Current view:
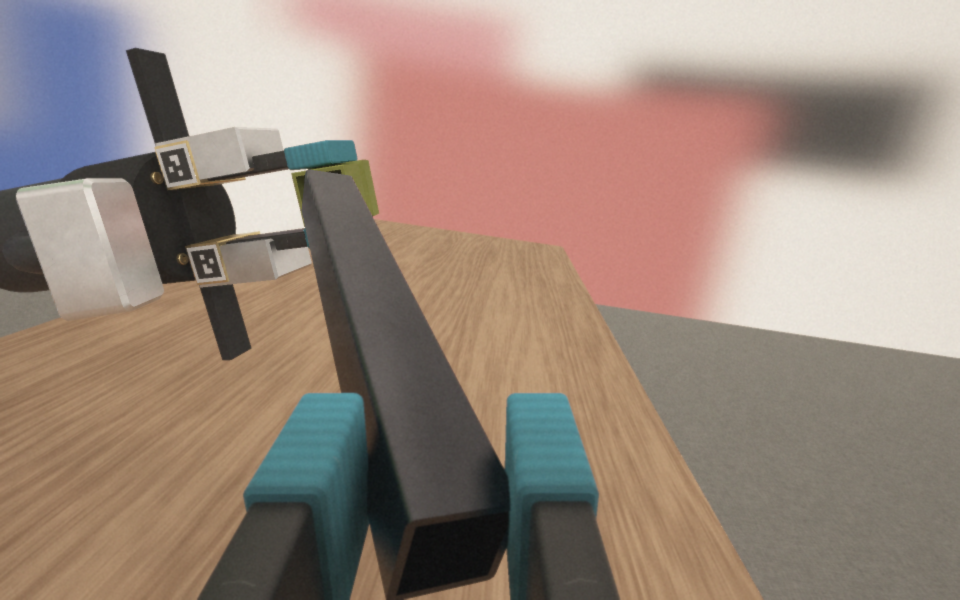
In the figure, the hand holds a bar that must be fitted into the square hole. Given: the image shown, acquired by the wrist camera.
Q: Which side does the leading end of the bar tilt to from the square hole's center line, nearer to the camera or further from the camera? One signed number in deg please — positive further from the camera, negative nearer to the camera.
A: 19
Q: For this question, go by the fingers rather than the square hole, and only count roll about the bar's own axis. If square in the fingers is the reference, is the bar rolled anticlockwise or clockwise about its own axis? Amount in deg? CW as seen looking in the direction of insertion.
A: 15 degrees clockwise
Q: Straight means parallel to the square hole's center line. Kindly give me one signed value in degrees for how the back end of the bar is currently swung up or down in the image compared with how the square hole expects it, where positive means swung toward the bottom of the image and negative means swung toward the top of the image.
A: +20°
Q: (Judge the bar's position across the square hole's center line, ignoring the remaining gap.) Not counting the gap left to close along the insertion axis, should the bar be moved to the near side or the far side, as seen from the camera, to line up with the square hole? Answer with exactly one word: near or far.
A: far
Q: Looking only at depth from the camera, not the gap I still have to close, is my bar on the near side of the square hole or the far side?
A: It's on the near side.
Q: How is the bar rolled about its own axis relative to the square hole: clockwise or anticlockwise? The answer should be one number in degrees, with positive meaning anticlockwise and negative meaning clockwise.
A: -21
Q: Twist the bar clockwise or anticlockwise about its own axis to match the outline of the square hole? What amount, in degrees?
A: 21 degrees anticlockwise
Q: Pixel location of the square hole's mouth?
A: [323, 196]
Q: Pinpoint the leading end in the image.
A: [327, 194]
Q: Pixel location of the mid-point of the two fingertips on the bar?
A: [436, 455]
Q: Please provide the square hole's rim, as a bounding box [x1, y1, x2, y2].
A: [295, 169, 350, 222]
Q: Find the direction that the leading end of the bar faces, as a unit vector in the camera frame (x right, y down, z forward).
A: [-0.36, -0.50, 0.79]
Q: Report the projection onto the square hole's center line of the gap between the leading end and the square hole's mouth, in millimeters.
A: 9
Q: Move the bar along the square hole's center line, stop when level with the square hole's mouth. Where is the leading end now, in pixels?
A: [335, 193]
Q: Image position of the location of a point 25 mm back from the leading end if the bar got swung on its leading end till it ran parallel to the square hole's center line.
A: [300, 199]
